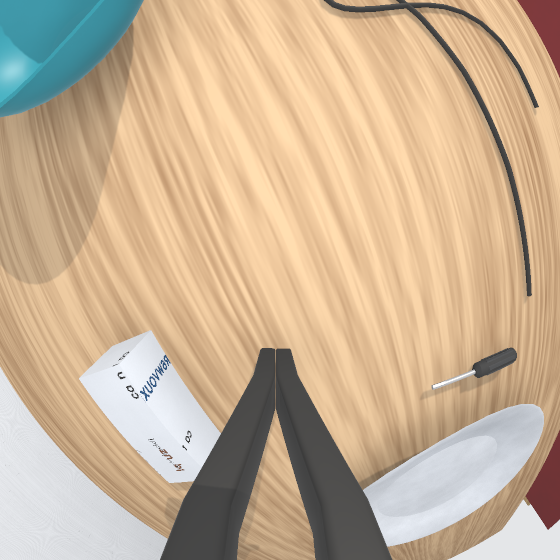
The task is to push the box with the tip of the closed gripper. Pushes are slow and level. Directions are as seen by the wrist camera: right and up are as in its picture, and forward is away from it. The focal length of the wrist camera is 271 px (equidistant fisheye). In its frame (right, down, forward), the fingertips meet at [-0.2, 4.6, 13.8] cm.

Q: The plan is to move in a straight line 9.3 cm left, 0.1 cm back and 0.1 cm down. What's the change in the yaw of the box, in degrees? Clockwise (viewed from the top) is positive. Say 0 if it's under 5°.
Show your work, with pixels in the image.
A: The push goes from [275, 366] to [120, 359].
In the image, it goes mostly left.
The center of mass is at [157, 414]. Projected to the push's height, it's at [163, 402].
The push's line passes above the center of mass.
Pushing left, above the center of mass, turns it counterclockwise.
Answer: -41
